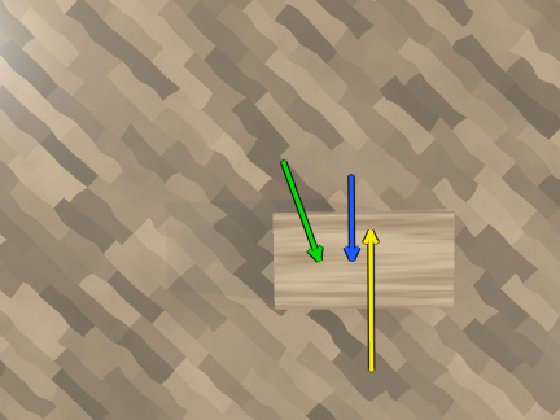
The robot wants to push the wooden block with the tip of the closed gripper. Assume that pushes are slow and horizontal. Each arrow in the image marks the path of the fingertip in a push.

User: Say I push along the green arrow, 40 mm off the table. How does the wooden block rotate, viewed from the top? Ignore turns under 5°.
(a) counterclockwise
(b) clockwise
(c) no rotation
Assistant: a

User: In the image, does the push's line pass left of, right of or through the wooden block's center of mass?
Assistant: Left of it

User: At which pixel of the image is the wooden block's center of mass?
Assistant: [356, 260]

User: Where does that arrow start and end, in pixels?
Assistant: From [283, 162] to [318, 259]
